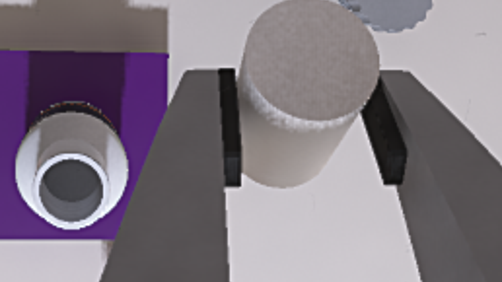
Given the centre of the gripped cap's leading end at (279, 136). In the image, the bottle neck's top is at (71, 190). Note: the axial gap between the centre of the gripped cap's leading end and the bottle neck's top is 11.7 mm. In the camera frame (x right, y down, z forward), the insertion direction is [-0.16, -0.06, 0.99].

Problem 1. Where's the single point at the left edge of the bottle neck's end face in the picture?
(31, 191)

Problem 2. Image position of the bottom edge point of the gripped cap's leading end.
(282, 188)

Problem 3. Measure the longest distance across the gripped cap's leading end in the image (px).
108 px

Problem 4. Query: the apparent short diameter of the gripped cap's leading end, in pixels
100 px

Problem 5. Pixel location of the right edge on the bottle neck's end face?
(110, 190)

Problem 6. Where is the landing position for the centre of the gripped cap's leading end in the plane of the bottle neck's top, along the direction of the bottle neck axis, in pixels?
(260, 128)

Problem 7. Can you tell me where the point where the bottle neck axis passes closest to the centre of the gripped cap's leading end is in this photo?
(71, 206)

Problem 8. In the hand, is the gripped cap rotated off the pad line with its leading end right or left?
Left

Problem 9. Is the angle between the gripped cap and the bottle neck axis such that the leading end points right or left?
Right

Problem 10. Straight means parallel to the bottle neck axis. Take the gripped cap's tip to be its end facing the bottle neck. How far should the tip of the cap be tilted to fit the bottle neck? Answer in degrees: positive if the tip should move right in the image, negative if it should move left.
-5°

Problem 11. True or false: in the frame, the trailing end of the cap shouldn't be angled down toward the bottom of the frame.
False

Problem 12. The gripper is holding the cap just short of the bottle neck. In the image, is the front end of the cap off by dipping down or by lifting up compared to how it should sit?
down

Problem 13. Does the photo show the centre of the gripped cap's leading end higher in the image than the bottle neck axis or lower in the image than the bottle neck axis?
Higher

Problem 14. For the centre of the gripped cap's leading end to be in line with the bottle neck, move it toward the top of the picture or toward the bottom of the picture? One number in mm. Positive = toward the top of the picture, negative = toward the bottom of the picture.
-9.4

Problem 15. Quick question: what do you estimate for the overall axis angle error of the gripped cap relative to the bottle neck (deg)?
27°
